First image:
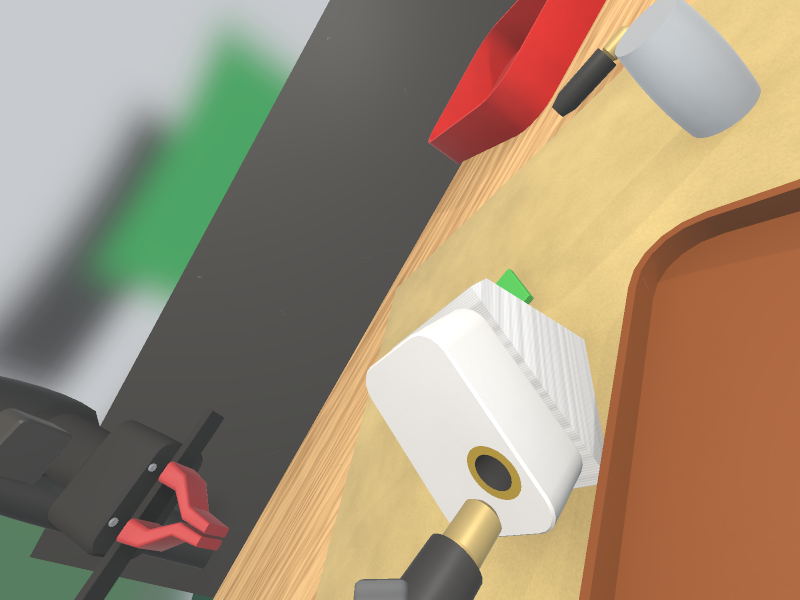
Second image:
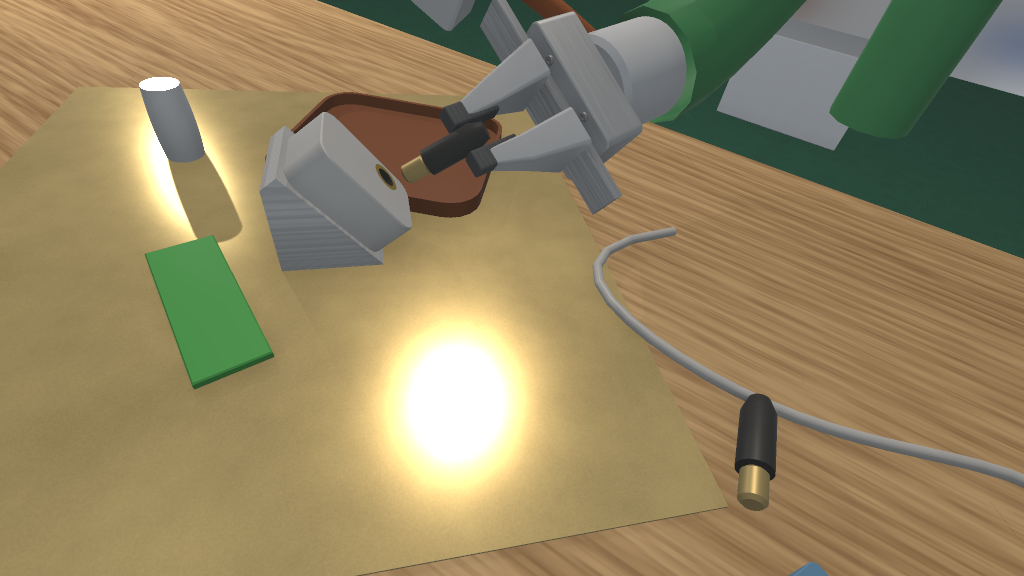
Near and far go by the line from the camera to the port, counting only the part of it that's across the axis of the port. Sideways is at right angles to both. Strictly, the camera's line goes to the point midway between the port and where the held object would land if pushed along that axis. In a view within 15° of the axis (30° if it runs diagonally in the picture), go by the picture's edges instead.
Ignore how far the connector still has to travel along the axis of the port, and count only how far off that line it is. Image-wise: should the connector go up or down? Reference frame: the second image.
Up
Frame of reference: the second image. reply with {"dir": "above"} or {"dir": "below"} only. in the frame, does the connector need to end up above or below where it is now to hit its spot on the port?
{"dir": "above"}
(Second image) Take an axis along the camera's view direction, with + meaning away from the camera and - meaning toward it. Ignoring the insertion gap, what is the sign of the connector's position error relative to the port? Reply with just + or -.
+
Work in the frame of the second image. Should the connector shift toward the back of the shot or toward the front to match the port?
Toward the front
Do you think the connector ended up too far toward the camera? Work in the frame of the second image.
No
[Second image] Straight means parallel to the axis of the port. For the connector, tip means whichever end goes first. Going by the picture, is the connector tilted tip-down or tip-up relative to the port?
tip-up
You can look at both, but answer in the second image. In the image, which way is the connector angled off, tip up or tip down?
Tip up
